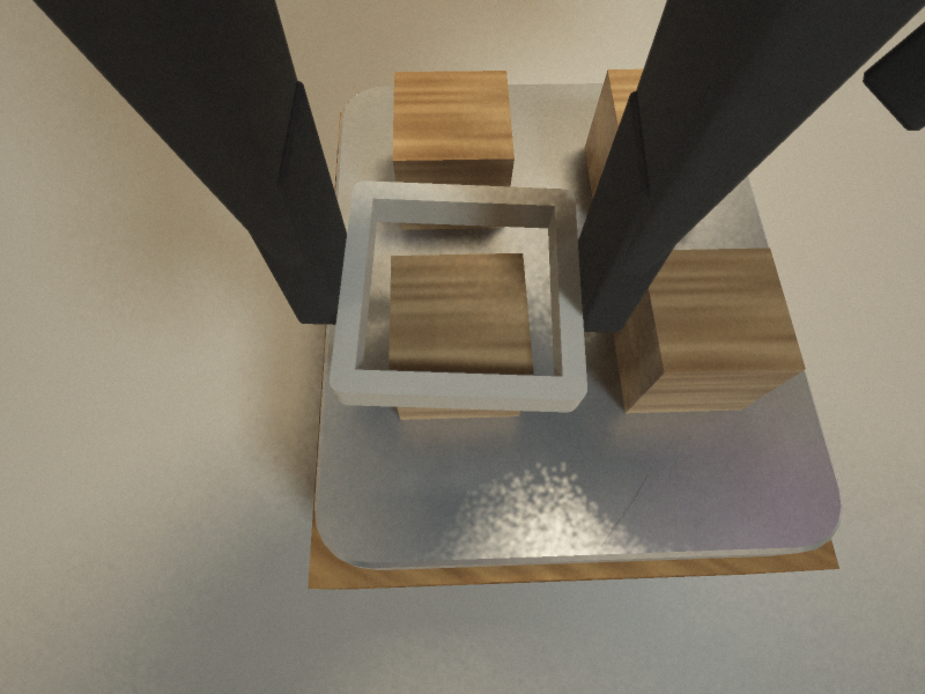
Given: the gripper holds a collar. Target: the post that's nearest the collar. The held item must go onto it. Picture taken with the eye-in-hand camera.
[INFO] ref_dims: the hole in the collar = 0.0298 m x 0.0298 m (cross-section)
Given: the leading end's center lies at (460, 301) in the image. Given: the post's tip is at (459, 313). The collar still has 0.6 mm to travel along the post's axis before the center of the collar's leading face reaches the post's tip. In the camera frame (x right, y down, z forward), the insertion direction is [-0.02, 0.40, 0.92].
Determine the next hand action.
Twist the collar 3 degrees anticlockwise, as seen from its tail end. Then push it straight on.
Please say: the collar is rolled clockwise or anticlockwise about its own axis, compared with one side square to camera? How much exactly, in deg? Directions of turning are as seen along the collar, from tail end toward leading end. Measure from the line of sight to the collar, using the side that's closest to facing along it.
Anticlockwise, 2 degrees
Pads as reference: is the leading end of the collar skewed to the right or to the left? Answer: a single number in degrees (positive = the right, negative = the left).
-1
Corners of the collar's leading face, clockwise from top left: (358, 204), (566, 212), (578, 413), (335, 405)
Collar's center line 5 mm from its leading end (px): (461, 286)
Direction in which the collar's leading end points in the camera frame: [-0.03, 0.39, 0.92]
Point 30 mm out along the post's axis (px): (462, 196)
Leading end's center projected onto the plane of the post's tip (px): (460, 302)
